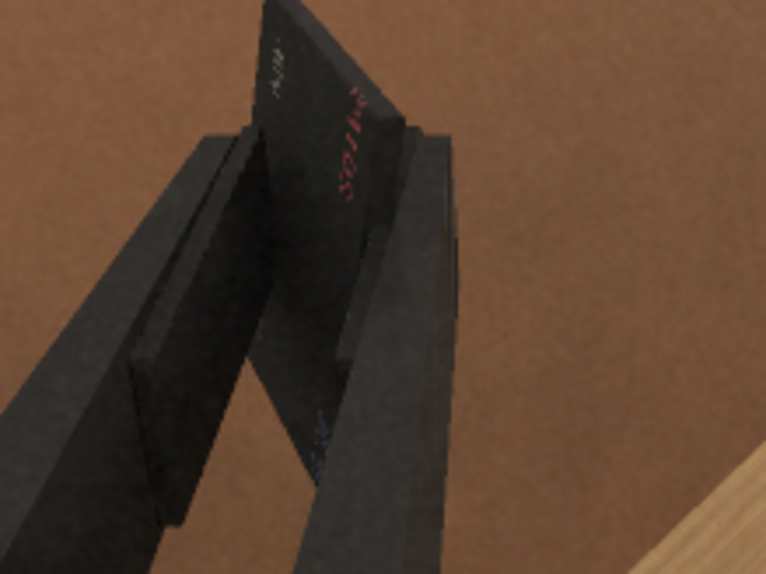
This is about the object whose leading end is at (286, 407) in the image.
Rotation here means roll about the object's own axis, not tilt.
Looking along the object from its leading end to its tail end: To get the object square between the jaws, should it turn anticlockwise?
Yes
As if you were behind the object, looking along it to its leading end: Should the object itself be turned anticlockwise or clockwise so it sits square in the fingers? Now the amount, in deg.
Clockwise, 31.9°
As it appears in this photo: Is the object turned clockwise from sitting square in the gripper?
No
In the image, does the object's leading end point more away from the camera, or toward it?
Away
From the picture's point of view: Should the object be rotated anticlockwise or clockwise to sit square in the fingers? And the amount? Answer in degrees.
Clockwise, 31.9°
